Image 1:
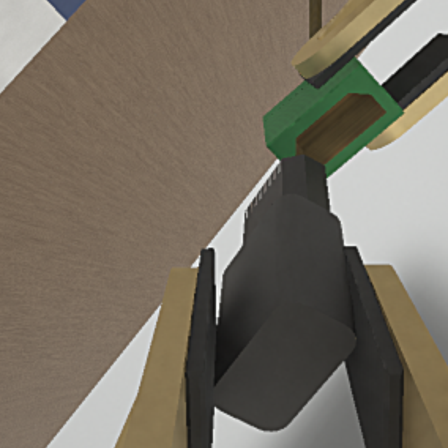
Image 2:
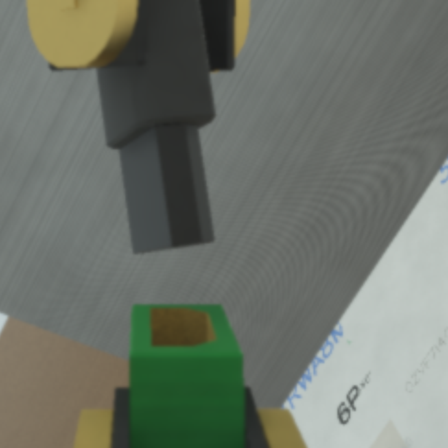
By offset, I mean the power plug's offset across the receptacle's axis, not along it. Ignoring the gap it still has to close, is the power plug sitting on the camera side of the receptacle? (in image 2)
No
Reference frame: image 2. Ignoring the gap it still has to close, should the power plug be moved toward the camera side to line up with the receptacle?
Yes
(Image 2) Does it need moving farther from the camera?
No.
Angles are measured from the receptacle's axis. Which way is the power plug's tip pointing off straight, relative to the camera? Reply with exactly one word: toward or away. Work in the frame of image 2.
toward
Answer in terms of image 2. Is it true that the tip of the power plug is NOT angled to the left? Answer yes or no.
yes
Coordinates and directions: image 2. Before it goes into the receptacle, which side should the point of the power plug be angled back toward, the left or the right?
It should be angled back toward the left.
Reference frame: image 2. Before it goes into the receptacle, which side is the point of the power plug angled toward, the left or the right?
It's angled toward the right.
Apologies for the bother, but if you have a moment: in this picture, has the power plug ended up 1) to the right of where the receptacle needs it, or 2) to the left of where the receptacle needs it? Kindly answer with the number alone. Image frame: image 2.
2
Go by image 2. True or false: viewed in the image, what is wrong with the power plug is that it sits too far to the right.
False
